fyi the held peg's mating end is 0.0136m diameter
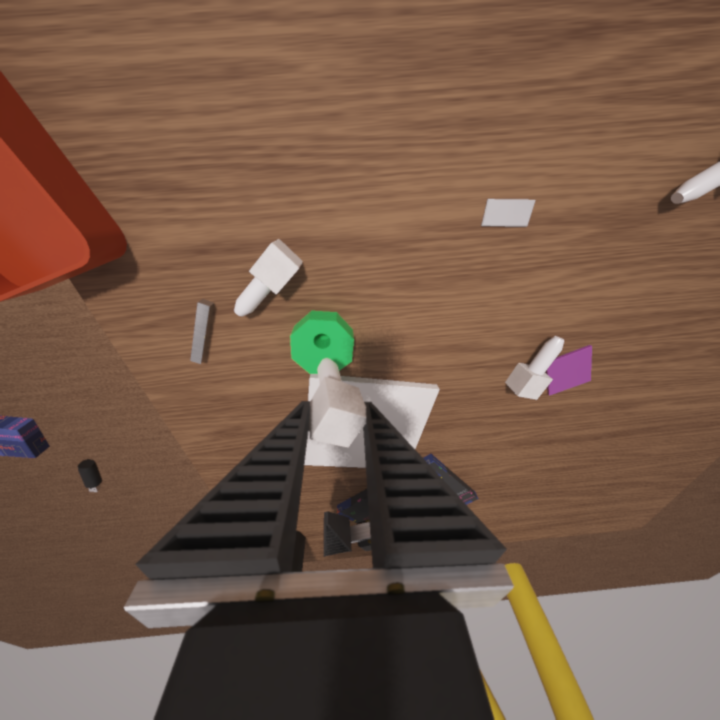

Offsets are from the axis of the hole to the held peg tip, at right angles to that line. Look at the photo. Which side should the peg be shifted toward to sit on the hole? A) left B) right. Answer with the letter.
A
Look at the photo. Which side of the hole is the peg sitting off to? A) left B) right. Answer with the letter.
B
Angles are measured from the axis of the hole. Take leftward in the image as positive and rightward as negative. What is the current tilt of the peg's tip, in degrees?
9°
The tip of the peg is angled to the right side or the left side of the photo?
It is angled to the left side.
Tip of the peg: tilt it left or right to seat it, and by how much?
Right by 9°
